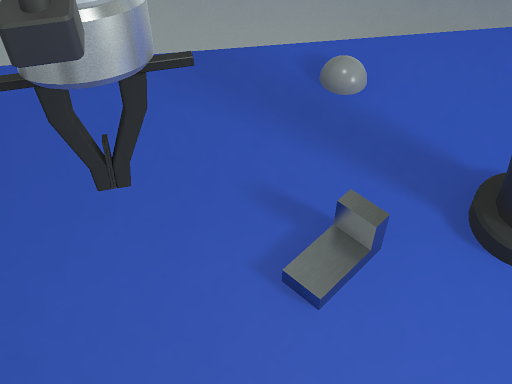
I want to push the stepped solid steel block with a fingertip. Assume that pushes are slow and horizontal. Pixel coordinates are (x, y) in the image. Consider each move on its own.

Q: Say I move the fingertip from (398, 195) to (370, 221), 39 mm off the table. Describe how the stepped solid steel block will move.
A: It slides, and turns clockwise by about 10° (seen from above).

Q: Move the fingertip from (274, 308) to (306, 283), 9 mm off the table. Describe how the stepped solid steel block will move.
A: It slides along with almost no turn.

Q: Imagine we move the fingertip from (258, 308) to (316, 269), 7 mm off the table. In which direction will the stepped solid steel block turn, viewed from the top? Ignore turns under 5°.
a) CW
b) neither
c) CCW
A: b
